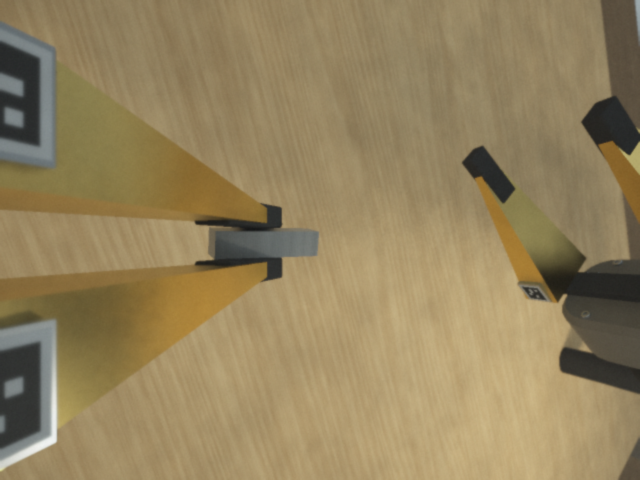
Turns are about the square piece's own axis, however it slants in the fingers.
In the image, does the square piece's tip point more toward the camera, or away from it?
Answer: Away
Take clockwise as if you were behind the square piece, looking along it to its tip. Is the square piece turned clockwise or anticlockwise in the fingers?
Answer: Clockwise
